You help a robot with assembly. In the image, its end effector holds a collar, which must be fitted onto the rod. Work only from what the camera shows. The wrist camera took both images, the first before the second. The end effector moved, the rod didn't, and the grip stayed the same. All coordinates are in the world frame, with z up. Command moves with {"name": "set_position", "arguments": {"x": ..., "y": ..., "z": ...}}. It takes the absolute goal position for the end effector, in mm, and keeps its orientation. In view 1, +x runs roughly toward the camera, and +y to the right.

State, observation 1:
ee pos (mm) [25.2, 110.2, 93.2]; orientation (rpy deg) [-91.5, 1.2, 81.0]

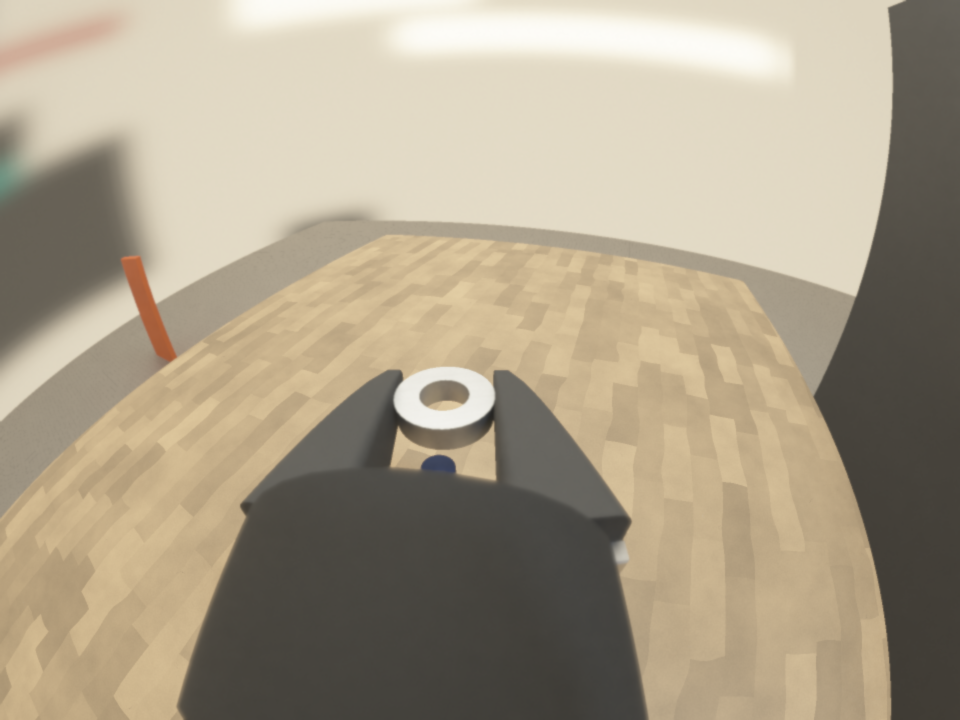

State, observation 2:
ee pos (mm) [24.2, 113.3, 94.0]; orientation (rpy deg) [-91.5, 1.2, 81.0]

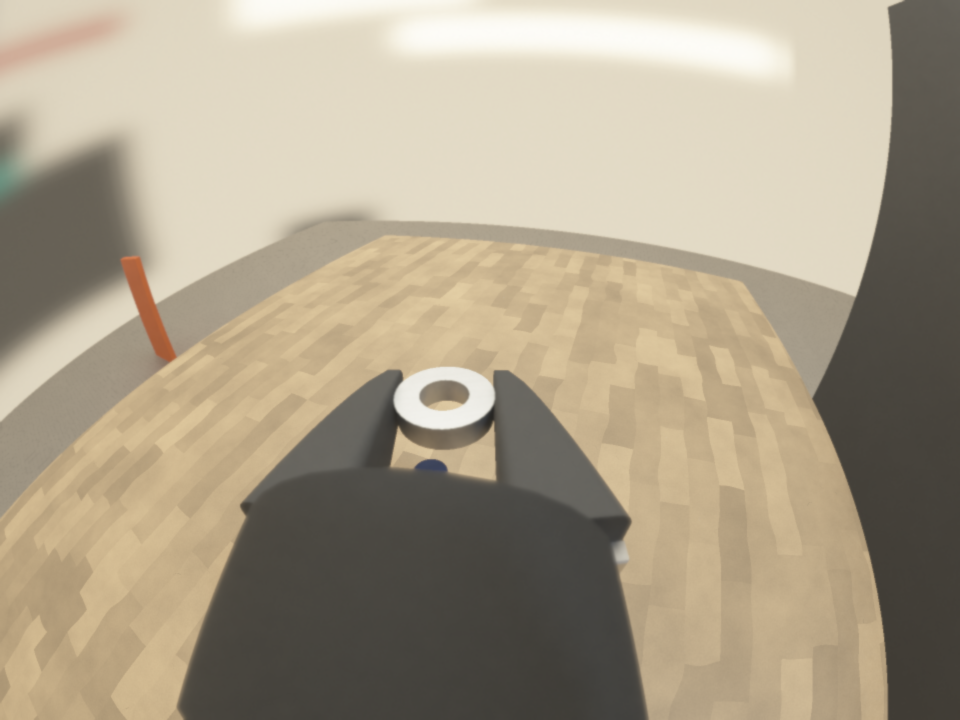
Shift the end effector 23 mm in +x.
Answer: {"name": "set_position", "arguments": {"x": 47.2, "y": 113.3, "z": 94.0}}
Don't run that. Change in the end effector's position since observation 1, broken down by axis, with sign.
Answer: [-1.0, 3.1, 0.8]
